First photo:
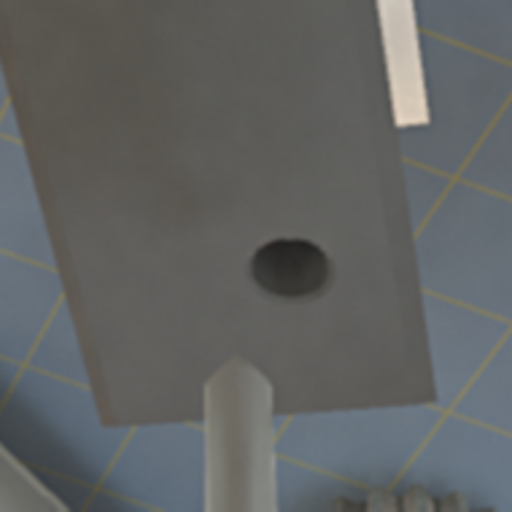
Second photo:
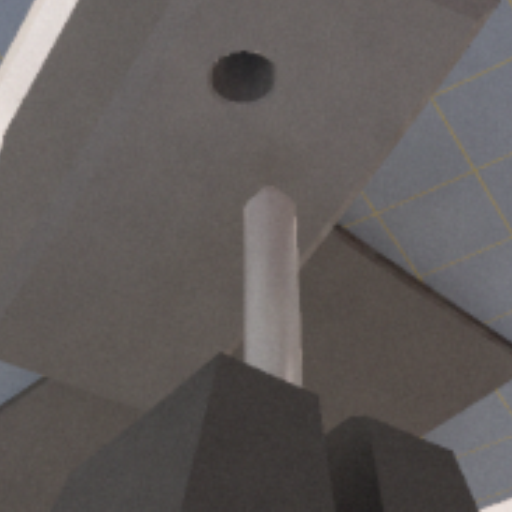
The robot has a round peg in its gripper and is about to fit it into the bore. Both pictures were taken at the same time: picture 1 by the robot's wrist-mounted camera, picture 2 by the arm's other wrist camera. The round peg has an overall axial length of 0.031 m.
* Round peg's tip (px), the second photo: (269, 189)
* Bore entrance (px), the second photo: (243, 79)

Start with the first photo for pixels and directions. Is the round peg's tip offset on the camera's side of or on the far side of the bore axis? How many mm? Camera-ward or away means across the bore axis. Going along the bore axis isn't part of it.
2.0 mm to the camera's side
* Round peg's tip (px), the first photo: (237, 360)
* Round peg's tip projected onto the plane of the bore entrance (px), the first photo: (234, 250)
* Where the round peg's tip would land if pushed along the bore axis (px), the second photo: (265, 113)
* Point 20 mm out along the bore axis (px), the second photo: (247, 241)
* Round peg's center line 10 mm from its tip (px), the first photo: (241, 489)

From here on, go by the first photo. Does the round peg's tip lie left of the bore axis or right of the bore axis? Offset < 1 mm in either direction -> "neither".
Left
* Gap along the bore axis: 10.0 mm
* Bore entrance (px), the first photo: (290, 271)
